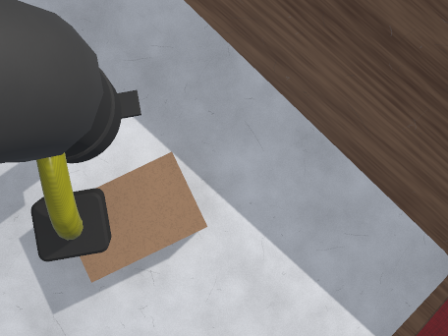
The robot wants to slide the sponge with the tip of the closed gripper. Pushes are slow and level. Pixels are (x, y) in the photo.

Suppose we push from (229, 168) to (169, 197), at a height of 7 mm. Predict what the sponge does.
It slides along with almost no turn.
